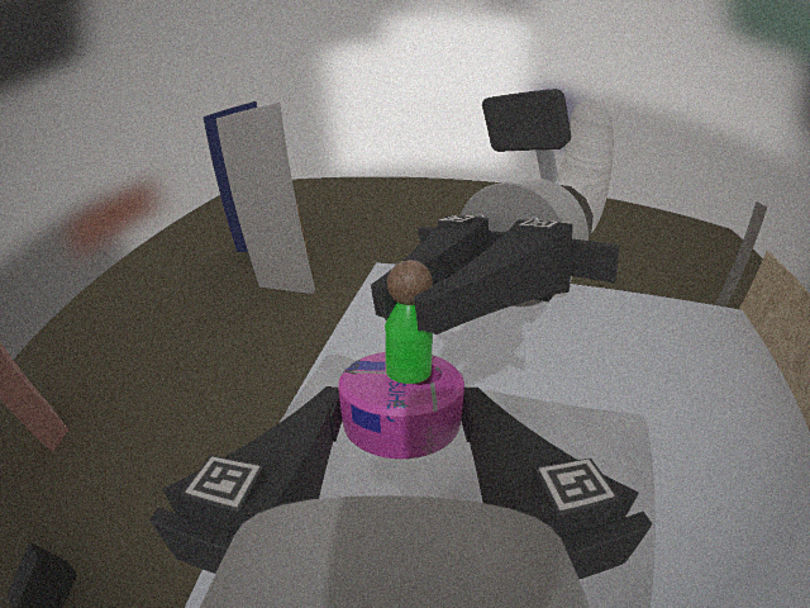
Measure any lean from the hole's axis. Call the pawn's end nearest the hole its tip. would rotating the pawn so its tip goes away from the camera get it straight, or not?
no

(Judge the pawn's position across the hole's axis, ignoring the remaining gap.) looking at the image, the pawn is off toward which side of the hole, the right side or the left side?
the left side
